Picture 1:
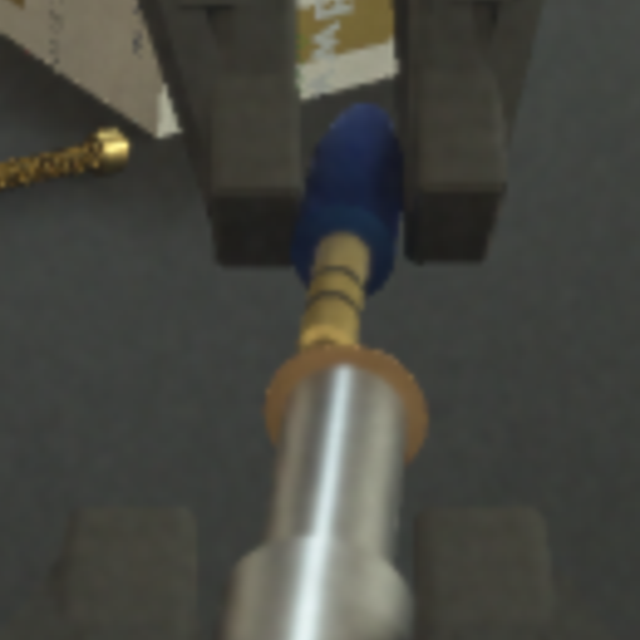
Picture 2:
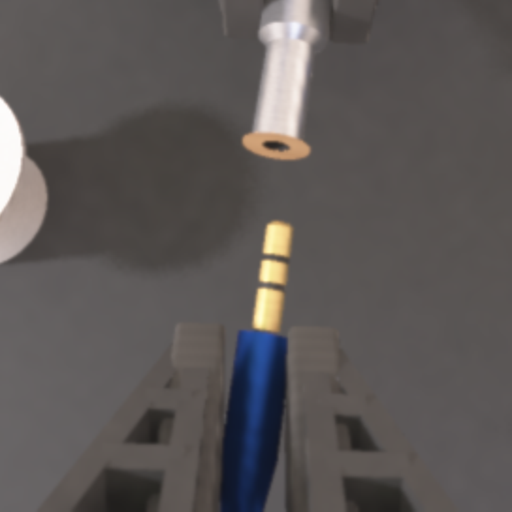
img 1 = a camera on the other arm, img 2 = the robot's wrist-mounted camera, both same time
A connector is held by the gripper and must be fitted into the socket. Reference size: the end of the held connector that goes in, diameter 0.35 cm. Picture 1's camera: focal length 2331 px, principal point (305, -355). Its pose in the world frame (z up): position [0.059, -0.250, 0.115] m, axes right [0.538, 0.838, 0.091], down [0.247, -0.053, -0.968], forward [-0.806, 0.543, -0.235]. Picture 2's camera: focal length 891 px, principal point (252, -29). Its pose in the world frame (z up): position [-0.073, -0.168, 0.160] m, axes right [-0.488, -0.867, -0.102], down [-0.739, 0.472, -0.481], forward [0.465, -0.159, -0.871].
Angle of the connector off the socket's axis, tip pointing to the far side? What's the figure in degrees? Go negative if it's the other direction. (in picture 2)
-6.5
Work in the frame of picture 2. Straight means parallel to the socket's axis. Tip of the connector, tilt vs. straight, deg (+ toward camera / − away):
6.5°
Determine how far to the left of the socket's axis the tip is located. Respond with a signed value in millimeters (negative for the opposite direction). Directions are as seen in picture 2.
-2.1
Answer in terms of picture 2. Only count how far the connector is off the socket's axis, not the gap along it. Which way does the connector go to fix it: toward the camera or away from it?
Toward the camera, 2.8 mm.
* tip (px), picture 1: (324, 355)
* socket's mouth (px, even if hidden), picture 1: (345, 415)
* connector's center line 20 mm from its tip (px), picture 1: (349, 215)
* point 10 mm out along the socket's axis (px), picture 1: (359, 314)
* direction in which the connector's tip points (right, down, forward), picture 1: [-0.09, 0.19, -0.98]
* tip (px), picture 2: (280, 223)
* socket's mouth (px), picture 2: (276, 145)
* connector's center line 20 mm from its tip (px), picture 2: (258, 386)
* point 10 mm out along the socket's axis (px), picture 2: (265, 217)
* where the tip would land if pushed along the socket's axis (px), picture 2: (290, 155)
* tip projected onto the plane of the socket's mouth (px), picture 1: (309, 455)
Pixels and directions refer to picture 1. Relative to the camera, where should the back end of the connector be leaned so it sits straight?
Toward the camera
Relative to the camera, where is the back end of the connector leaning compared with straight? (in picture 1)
Away from the camera
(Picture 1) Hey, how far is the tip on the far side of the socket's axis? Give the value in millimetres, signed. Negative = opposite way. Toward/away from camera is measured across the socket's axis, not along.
3.0
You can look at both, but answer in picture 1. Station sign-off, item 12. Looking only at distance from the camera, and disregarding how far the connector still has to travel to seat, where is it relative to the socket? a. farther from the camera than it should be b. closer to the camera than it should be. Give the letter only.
a
